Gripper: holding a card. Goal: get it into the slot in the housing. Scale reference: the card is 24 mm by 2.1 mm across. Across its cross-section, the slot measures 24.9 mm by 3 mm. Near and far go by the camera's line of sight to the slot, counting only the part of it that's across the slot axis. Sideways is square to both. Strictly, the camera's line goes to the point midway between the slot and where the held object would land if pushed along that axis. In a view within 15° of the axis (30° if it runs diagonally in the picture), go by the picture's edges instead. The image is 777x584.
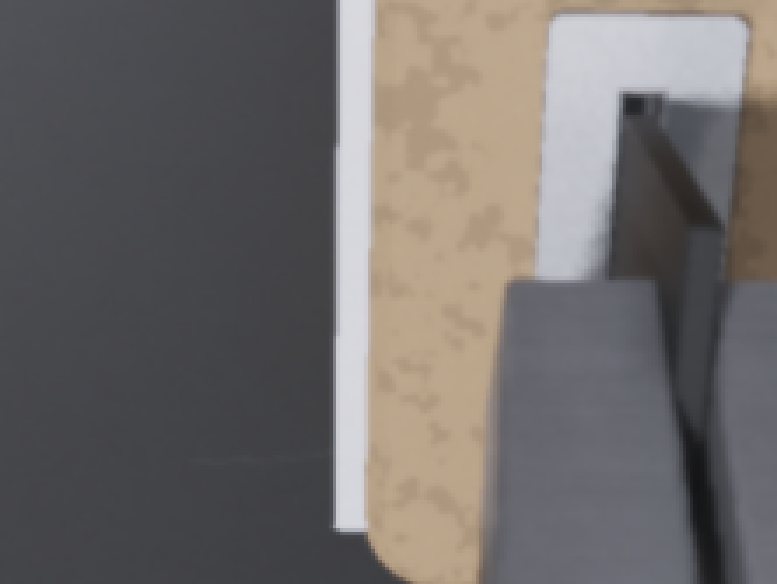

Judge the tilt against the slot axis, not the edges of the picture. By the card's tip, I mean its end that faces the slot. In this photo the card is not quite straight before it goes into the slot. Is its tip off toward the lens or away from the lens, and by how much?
Away from the lens, 2°
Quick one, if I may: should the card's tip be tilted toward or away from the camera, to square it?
Toward
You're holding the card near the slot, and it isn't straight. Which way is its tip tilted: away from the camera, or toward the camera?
away
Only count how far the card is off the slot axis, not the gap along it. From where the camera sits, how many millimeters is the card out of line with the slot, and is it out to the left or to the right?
0.9 mm, to the left
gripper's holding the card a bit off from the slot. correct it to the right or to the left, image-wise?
to the right
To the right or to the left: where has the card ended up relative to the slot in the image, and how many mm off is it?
To the left, 0.9 mm
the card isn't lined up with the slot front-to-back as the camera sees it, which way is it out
forward, toward the camera
